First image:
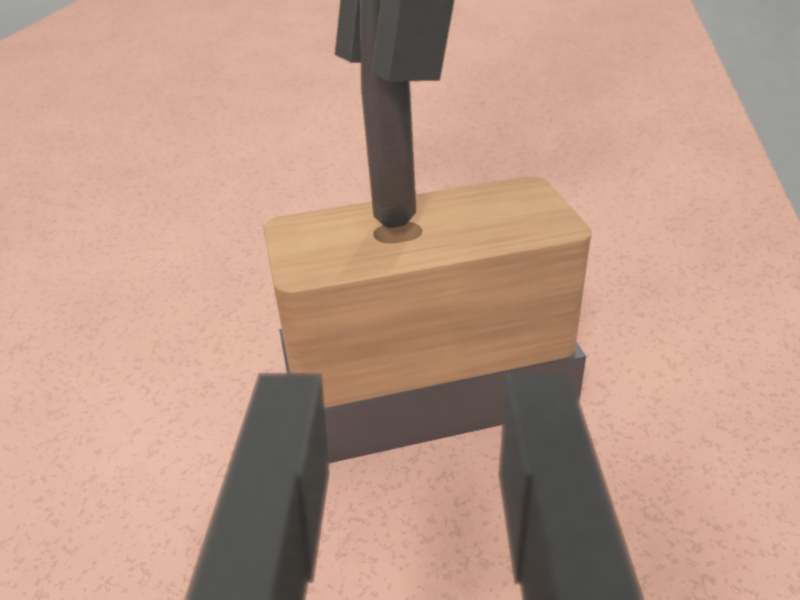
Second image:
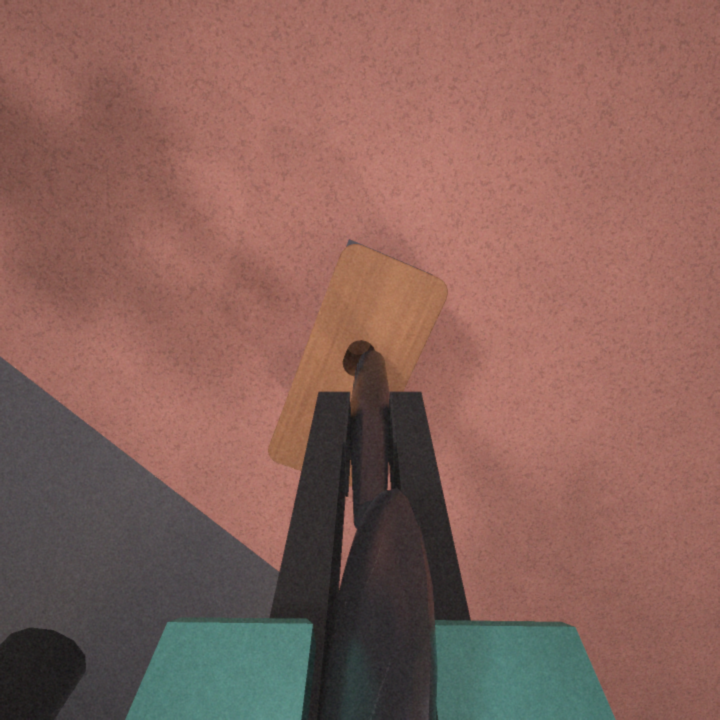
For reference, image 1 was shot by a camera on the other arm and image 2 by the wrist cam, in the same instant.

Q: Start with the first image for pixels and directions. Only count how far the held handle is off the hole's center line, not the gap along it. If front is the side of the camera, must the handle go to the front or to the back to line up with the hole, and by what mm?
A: To the front, 5.1 mm.

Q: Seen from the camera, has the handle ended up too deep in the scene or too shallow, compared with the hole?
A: Too deep

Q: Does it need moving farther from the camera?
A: No.

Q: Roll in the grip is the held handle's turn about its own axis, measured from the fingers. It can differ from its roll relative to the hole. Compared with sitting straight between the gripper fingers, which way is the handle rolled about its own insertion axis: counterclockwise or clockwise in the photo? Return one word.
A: clockwise

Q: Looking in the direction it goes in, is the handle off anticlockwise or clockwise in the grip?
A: clockwise

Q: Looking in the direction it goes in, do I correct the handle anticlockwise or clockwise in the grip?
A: anticlockwise

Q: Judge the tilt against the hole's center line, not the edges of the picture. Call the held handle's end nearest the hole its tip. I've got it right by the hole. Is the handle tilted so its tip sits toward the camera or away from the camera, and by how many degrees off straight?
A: Tip away from the camera, 2°

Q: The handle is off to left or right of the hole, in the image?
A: Left
